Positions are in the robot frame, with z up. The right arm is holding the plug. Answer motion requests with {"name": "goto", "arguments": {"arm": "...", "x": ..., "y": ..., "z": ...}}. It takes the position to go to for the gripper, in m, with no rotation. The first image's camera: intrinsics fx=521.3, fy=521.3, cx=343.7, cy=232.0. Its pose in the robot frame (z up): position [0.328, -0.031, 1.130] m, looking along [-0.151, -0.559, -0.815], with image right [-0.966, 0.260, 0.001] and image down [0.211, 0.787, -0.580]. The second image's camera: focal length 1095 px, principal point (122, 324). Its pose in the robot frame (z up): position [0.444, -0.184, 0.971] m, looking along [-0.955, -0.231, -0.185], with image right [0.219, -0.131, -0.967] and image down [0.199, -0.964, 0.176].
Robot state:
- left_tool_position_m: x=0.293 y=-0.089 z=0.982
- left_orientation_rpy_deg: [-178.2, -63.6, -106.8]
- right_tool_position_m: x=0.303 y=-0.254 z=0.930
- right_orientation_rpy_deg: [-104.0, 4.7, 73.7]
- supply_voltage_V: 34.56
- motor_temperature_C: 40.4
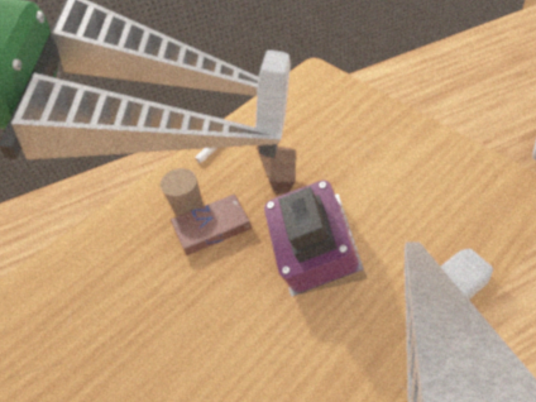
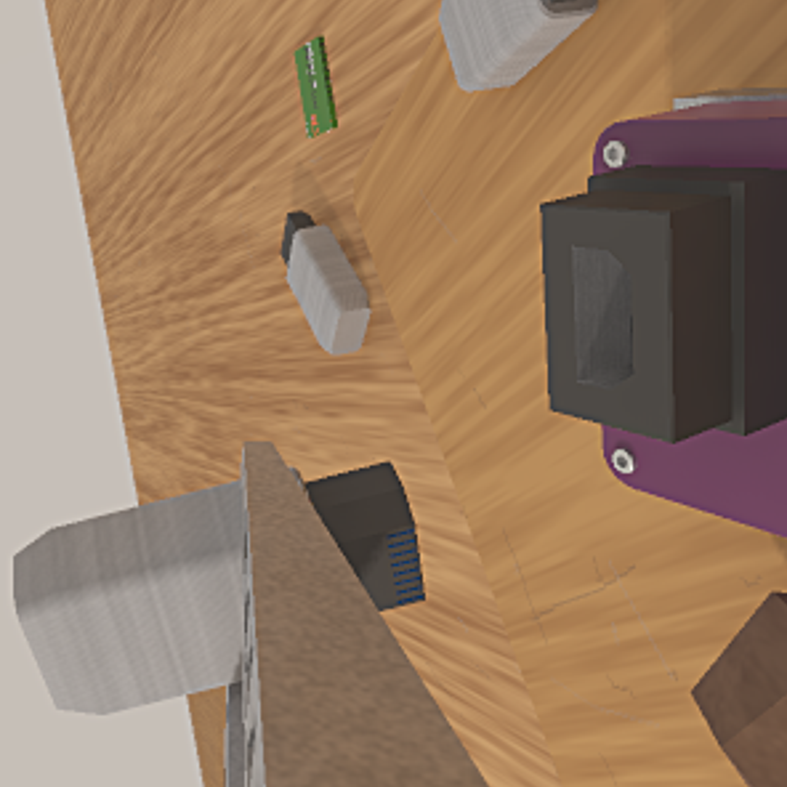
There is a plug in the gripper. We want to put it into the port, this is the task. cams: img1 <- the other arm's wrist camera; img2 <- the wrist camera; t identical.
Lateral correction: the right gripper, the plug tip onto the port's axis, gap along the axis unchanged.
{"name": "goto", "arguments": {"arm": "right", "x": 0.302, "y": -0.232, "z": 0.930}}
